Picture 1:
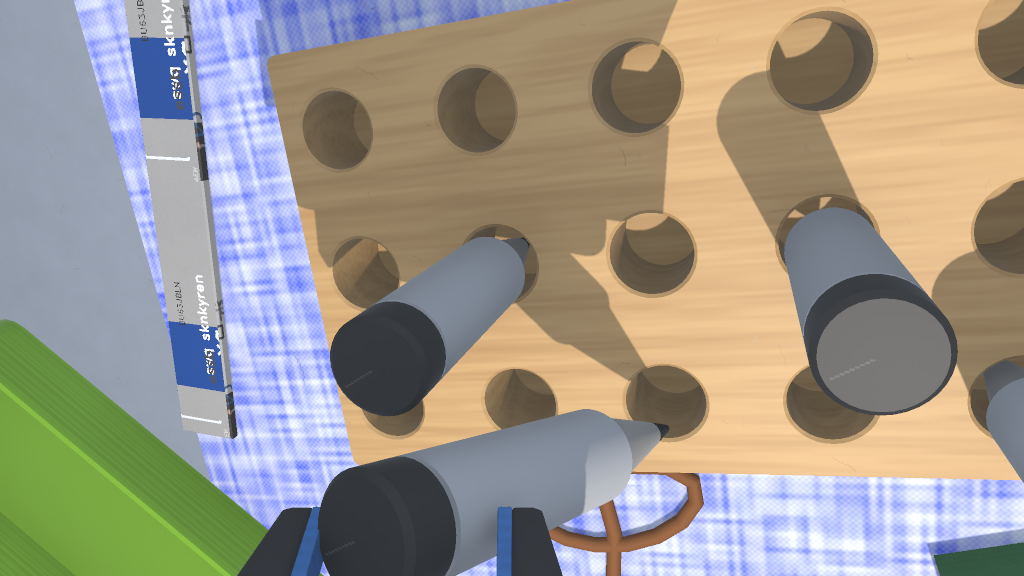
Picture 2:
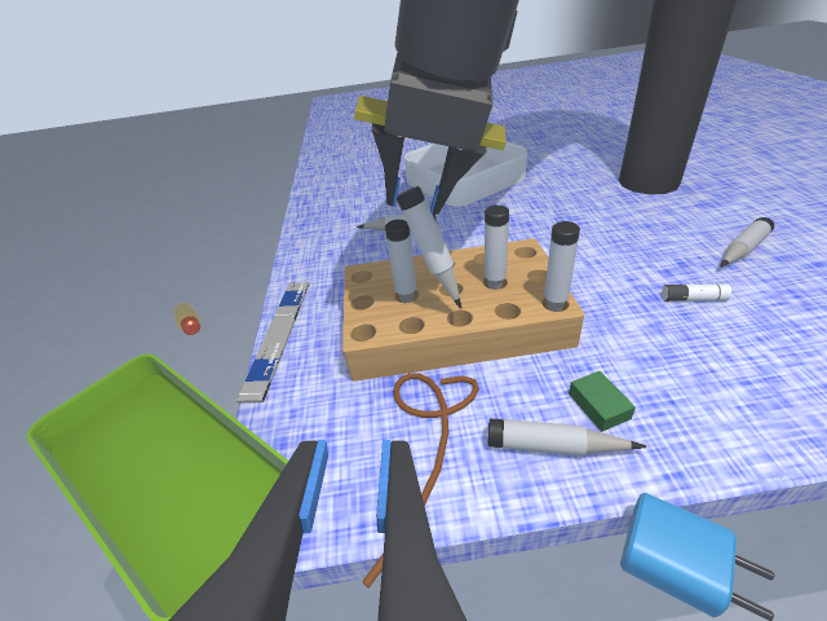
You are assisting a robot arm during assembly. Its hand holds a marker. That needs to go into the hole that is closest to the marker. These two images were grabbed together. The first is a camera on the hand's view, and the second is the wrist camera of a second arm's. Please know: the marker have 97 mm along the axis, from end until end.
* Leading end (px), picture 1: (665, 428)
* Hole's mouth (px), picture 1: (665, 403)
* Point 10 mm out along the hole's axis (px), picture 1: (661, 421)
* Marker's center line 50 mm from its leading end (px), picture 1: (552, 469)
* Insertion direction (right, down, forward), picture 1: [0.29, -0.28, 0.92]
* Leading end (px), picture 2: (460, 308)
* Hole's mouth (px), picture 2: (459, 317)
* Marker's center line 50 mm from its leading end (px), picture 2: (434, 251)
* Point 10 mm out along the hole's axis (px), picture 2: (459, 307)
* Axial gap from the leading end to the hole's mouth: 10.6 mm
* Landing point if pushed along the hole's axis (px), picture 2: (461, 318)
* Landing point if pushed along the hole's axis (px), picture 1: (669, 409)
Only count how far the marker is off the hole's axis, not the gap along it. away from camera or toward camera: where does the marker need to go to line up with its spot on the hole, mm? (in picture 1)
toward camera, 1.2 mm
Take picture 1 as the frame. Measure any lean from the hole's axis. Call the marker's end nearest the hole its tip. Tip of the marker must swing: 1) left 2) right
1
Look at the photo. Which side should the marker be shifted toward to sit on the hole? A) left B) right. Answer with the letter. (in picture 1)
A
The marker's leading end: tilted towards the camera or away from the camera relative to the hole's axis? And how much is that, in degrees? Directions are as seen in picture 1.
Away, 12.7 degrees
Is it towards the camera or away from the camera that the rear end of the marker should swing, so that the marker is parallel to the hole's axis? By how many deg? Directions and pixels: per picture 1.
Away, 12.7 degrees
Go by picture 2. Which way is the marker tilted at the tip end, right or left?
Right
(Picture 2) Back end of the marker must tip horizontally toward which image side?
Right
